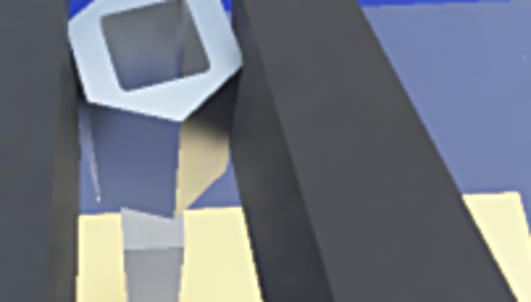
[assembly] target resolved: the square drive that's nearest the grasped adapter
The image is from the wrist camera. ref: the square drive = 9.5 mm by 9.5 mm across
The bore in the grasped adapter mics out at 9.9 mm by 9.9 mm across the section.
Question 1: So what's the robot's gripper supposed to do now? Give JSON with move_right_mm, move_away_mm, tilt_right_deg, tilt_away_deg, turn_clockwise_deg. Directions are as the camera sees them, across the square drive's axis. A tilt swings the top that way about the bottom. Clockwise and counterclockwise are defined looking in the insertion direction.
{"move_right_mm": 0.0, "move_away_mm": -0.1, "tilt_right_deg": 0, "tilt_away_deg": 0, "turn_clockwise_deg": 13}
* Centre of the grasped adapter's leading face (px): (153,154)
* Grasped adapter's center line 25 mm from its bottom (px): (154,51)
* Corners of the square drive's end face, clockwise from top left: (119,191), (181,188), (185,246), (122,250)
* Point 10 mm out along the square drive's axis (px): (152,192)
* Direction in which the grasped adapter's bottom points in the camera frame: [-0.03, 0.46, 0.89]
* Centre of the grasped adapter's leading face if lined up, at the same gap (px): (153,155)
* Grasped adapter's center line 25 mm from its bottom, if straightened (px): (154,51)
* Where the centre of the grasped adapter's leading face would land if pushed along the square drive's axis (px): (152,218)
